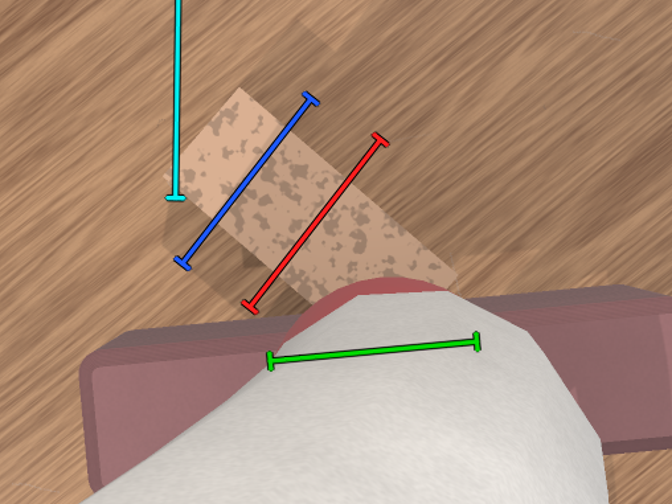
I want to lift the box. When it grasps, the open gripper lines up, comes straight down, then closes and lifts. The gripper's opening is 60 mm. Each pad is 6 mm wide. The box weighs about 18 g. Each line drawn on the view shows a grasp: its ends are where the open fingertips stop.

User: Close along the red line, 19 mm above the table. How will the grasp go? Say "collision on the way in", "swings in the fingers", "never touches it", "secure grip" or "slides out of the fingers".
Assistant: secure grip
